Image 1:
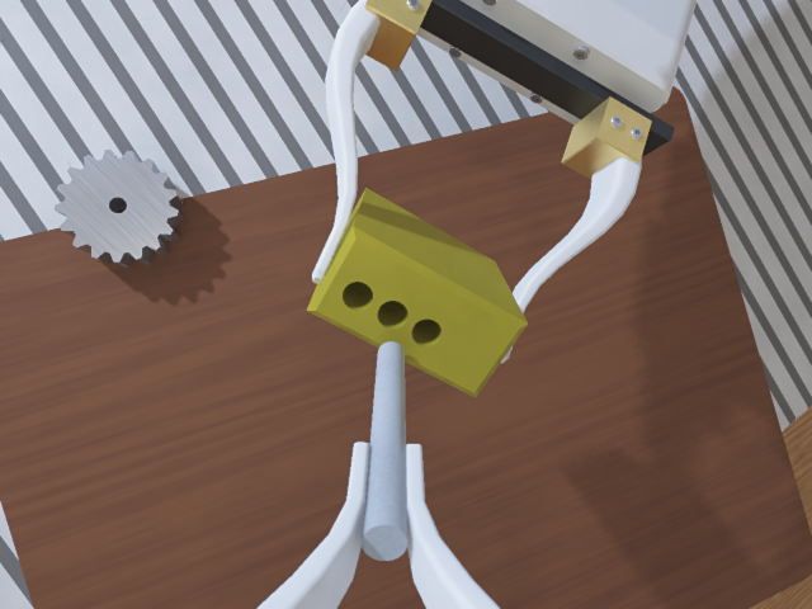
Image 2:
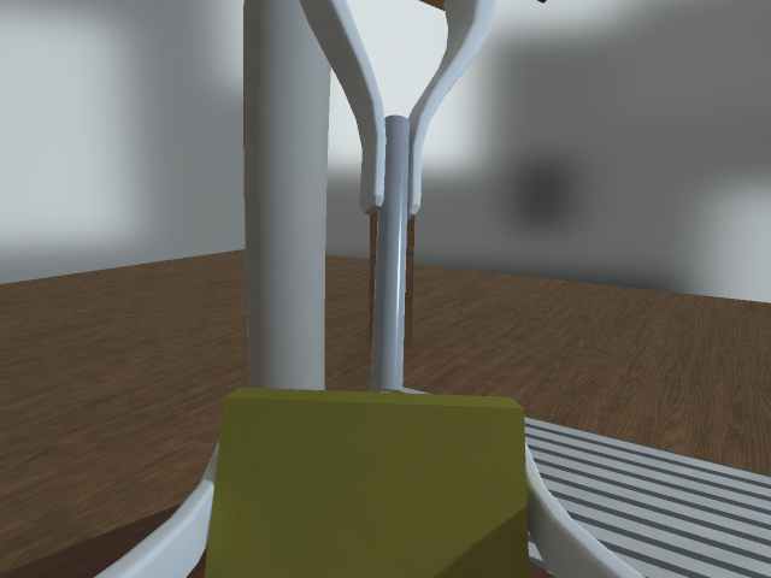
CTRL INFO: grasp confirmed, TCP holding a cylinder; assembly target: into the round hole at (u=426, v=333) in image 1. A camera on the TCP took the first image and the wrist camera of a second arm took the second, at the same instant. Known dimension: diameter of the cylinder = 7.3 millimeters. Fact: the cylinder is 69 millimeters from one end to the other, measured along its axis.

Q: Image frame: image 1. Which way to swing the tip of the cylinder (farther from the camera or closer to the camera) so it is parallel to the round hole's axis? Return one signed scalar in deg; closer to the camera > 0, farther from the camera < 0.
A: 0
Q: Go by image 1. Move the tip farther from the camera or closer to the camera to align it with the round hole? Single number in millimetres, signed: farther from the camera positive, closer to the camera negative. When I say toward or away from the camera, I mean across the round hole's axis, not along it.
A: -4.8
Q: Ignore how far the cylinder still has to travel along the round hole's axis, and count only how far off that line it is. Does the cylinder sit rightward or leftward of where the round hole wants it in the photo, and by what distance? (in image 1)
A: Leftward, 9.8 mm
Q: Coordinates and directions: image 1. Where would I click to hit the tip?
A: (391, 353)
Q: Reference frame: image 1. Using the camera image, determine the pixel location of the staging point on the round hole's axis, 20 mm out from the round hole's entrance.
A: (430, 366)
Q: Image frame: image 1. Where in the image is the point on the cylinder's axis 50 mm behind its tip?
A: (387, 469)
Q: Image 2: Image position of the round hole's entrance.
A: (357, 396)
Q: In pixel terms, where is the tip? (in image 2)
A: (386, 390)
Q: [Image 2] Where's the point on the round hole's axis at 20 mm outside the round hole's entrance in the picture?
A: (361, 303)
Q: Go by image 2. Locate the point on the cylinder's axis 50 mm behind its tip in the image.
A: (393, 188)
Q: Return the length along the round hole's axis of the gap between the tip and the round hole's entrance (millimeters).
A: 2.2 mm
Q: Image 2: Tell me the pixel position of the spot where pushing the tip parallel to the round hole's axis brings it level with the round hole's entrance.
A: (386, 400)
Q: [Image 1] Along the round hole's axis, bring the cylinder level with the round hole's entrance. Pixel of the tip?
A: (391, 350)
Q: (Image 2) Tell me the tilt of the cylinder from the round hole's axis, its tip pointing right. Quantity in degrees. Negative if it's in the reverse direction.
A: 0
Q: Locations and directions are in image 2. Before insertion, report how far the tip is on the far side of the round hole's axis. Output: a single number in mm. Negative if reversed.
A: +9.0
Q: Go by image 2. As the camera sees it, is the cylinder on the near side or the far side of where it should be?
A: the far side
